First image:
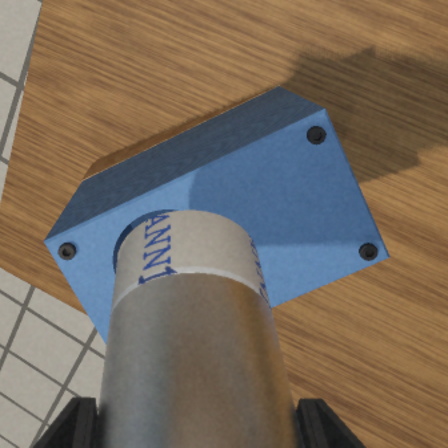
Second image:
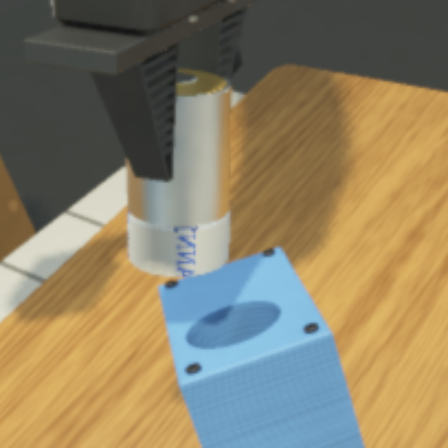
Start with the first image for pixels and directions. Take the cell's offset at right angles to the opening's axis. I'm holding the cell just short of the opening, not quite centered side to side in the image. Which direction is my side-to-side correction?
Leftward.
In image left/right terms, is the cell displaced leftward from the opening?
No
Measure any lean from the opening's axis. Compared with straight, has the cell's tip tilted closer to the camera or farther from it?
Closer to the camera.
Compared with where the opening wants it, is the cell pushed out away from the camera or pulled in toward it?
Pulled in
